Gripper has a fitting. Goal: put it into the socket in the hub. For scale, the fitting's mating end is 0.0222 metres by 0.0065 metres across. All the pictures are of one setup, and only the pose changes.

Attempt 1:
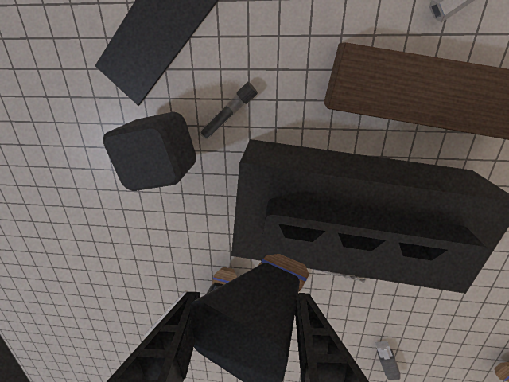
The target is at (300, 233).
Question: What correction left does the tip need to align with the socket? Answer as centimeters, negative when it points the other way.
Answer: -0.5

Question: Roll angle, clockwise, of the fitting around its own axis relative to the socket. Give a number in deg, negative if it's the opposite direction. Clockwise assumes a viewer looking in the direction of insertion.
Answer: -1
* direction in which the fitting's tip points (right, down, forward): [0.47, -0.34, 0.81]
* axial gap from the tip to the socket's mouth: 2.0 cm

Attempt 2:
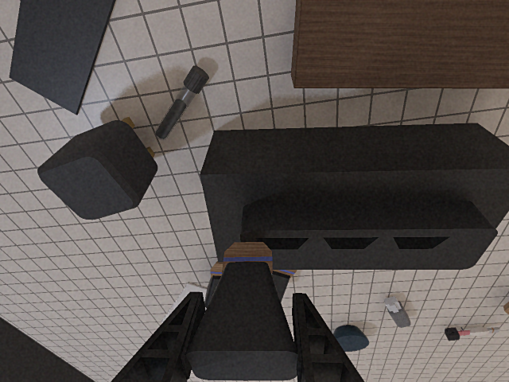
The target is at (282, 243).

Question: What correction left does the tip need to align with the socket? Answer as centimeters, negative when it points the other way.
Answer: -1.6

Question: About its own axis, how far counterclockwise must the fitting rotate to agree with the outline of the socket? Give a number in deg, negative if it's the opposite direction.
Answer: 0
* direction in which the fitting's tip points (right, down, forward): [0.02, -0.63, 0.77]
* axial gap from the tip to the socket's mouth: 0.0 cm

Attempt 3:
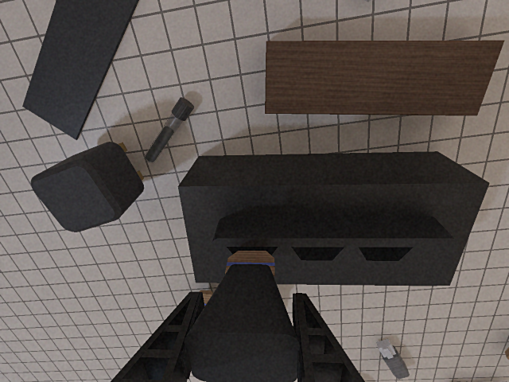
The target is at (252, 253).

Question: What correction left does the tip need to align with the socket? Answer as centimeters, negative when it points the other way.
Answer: 0.0

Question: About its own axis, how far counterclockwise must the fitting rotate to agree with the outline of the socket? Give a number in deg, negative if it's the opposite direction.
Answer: 0
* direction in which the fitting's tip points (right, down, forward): [0.05, -0.46, 0.89]
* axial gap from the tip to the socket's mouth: 0.0 cm

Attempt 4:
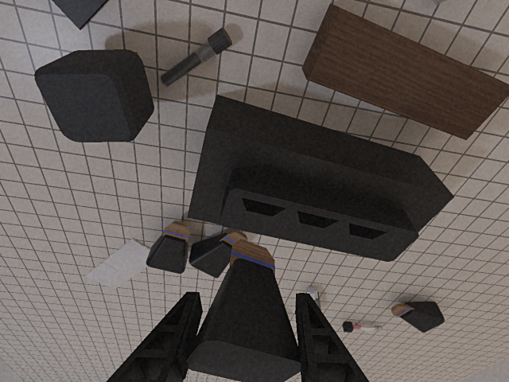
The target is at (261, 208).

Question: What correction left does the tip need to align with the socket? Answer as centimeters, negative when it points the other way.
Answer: -0.5

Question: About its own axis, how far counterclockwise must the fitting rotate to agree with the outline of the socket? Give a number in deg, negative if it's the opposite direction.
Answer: 9
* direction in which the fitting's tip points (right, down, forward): [0.05, -0.61, 0.79]
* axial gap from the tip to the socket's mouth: 2.4 cm

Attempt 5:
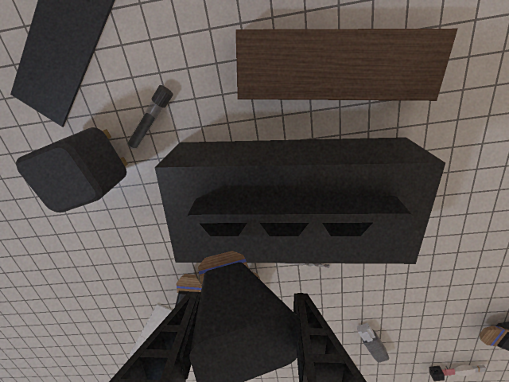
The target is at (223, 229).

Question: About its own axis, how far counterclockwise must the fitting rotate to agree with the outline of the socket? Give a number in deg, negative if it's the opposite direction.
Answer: -2
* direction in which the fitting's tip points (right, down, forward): [-0.30, -0.40, 0.86]
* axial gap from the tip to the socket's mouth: 1.4 cm

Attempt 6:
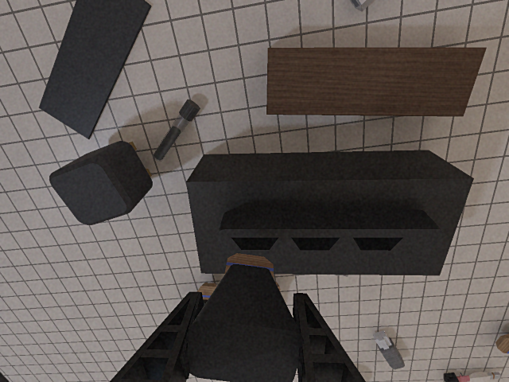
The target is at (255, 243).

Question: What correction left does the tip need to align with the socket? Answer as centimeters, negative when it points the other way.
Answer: -0.2

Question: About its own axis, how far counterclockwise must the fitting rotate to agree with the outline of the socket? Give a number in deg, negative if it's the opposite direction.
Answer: 10
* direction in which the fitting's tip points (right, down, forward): [0.03, -0.37, 0.93]
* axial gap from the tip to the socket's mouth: 1.2 cm

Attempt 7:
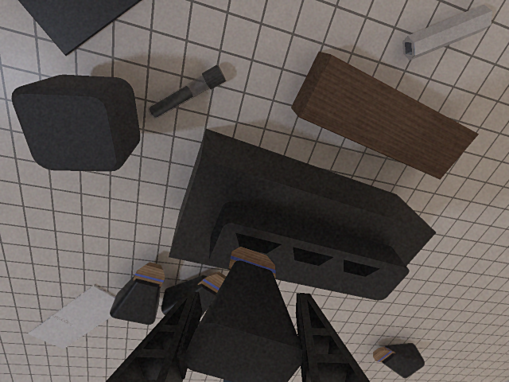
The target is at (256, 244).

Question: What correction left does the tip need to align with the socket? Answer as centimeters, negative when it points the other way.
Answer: -0.3

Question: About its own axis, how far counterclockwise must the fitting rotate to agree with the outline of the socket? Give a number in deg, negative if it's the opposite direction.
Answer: -1
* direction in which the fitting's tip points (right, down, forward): [0.05, -0.46, 0.89]
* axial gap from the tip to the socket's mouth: 0.6 cm
